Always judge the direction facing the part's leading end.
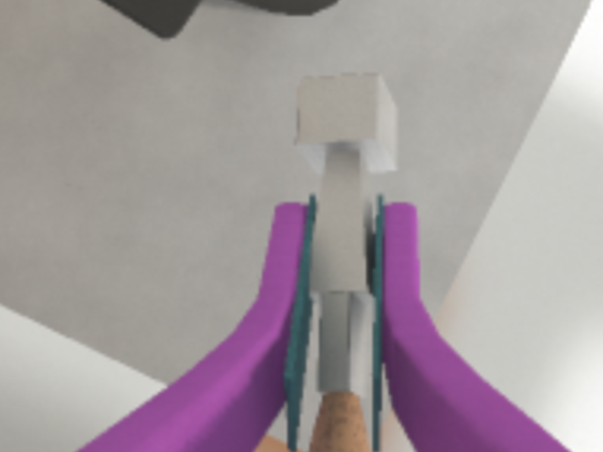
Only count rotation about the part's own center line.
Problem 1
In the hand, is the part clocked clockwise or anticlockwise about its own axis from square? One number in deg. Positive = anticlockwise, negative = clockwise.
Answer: -10
